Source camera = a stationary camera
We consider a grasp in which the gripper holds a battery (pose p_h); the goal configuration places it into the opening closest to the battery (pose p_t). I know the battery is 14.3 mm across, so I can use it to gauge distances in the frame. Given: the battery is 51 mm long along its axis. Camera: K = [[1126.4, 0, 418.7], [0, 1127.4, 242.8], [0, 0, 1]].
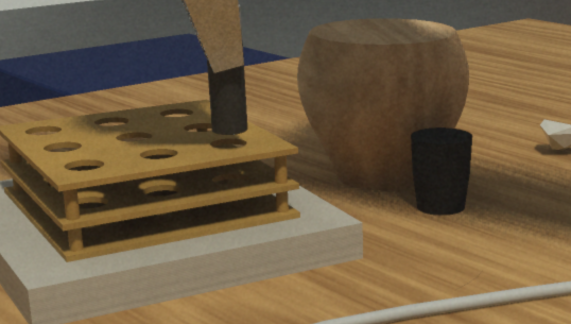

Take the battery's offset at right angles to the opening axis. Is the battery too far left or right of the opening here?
right
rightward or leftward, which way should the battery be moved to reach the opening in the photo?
leftward
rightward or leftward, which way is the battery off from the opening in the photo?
rightward
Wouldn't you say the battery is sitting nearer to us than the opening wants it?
Yes
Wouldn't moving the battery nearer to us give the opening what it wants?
No
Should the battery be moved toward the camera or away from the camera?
away from the camera
